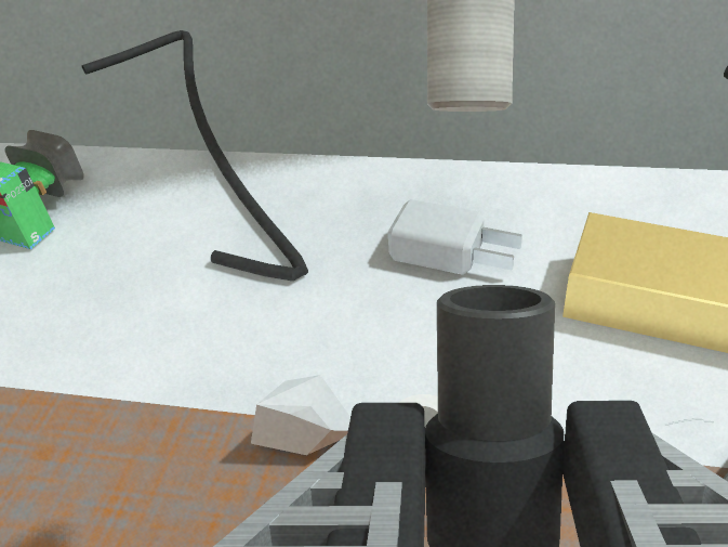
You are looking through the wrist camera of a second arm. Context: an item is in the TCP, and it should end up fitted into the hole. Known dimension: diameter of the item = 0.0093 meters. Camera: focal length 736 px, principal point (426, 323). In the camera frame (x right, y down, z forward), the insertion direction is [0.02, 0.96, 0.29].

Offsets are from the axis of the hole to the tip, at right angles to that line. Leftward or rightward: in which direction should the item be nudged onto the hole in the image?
Rightward
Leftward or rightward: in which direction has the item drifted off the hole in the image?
Leftward
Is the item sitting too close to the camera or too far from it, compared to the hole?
Too far
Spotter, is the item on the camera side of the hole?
No
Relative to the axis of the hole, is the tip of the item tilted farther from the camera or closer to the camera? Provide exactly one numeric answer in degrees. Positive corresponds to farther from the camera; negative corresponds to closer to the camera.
-4
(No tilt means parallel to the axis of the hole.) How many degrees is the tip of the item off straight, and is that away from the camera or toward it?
4°, toward the camera
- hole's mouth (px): (495, 298)
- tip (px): (469, 109)
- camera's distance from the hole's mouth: 7.9 cm
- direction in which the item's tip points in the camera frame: [0.00, 0.98, 0.22]
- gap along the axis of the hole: 19.4 mm
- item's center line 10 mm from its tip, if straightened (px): (469, 10)
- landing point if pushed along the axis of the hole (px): (469, 281)
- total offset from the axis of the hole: 8.0 mm
